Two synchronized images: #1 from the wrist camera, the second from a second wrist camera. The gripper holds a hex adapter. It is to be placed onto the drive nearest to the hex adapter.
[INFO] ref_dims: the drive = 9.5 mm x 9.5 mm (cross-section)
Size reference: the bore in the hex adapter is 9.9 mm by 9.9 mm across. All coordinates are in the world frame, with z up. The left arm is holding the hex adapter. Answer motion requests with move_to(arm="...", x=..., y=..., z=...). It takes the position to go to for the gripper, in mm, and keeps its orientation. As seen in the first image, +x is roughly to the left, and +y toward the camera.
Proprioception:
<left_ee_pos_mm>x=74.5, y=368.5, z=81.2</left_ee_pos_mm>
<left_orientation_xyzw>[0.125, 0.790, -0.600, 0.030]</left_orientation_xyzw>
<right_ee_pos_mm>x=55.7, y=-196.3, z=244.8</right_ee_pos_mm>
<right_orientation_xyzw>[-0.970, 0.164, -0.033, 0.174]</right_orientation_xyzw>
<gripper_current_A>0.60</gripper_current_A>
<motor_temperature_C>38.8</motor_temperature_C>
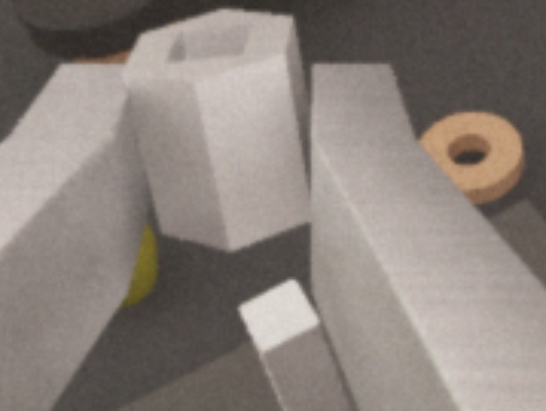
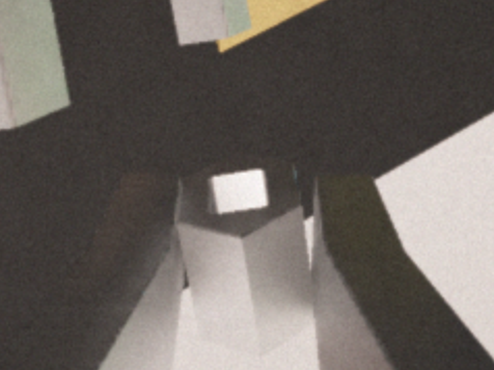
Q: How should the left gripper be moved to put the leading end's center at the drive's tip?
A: move_to(arm="left", x=75.7, y=367.8, z=55.3)
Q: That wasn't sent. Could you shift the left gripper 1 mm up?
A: move_to(arm="left", x=74.5, y=368.5, z=82.2)
